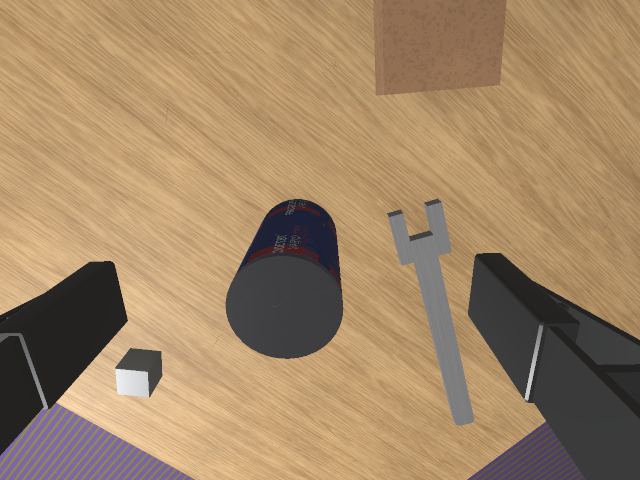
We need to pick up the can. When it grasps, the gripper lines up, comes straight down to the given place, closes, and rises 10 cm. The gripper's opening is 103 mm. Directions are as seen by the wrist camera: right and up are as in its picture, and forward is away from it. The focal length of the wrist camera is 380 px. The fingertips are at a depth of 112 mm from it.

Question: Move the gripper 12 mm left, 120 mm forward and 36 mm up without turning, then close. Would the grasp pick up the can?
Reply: No.
